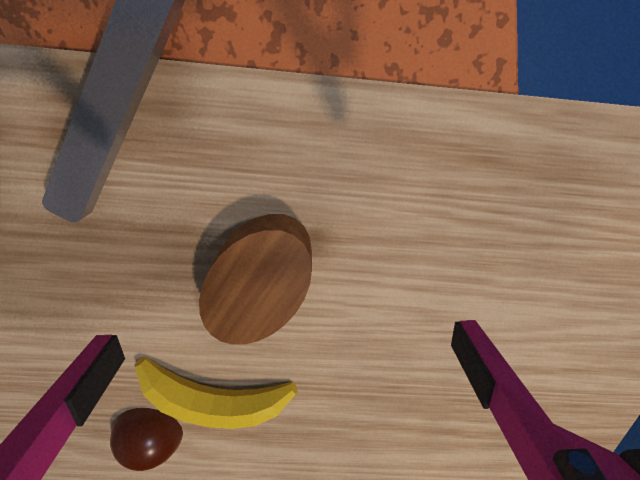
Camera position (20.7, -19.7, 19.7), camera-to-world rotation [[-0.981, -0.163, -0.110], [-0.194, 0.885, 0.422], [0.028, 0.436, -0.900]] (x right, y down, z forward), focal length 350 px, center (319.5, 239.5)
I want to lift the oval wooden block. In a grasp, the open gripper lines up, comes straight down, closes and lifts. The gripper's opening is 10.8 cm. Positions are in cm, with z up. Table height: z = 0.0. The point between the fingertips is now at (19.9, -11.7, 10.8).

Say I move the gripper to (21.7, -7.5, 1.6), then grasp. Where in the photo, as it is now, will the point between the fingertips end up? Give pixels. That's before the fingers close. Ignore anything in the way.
(257, 285)

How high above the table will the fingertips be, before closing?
1.6 cm

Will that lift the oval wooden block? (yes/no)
yes

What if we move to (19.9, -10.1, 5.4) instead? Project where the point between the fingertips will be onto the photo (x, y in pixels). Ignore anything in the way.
(288, 289)
